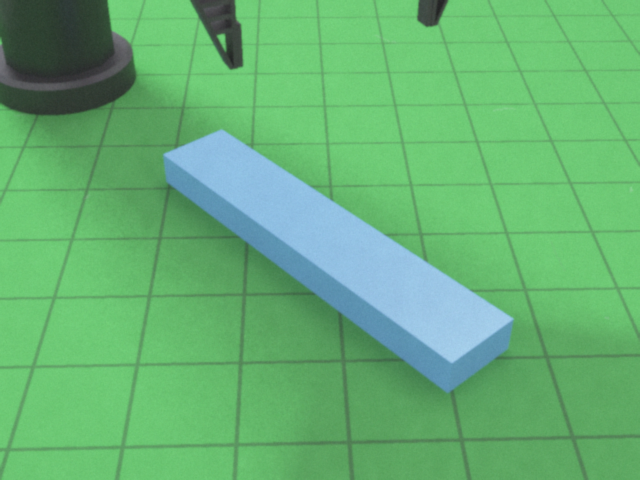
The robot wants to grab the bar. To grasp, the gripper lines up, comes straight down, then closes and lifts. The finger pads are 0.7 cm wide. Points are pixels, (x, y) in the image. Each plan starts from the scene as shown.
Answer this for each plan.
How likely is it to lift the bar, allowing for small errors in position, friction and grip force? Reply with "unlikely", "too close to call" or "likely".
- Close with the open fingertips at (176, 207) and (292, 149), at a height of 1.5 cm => too close to call
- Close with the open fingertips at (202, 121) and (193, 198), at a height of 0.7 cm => unlikely
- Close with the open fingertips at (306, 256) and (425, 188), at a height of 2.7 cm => unlikely
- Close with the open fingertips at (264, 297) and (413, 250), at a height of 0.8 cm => likely
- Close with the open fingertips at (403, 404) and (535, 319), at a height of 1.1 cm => likely
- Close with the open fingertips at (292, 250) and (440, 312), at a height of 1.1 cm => unlikely
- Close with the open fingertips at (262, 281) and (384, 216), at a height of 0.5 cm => likely
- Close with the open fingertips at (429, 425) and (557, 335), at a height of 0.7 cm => unlikely
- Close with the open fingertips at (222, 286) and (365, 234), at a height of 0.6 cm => likely
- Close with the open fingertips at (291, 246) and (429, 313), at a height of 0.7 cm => unlikely
